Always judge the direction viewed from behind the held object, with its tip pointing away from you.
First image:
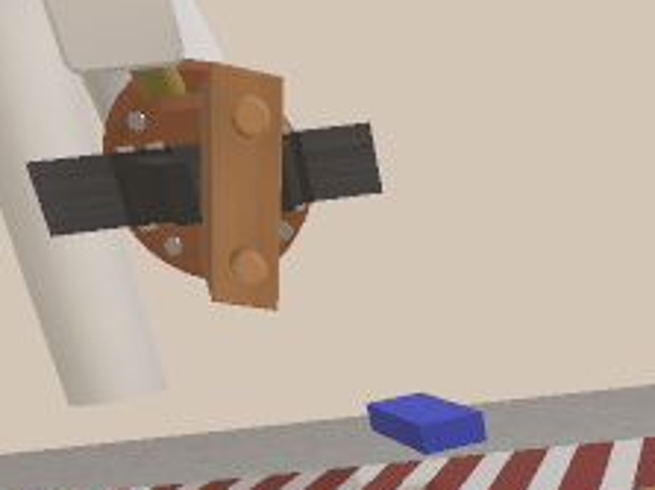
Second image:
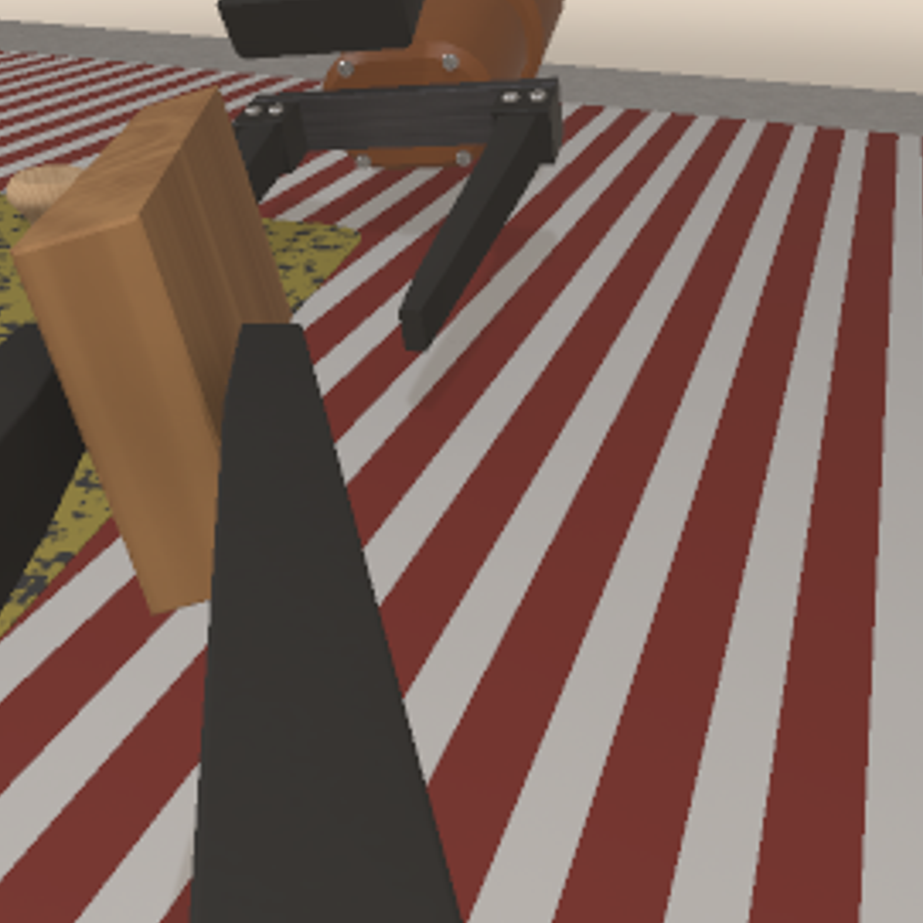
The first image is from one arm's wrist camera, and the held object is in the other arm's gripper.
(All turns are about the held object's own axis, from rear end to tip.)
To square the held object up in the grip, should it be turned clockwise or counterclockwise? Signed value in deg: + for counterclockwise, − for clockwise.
-16.3
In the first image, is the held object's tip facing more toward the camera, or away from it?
Toward
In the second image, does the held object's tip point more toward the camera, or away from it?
Away
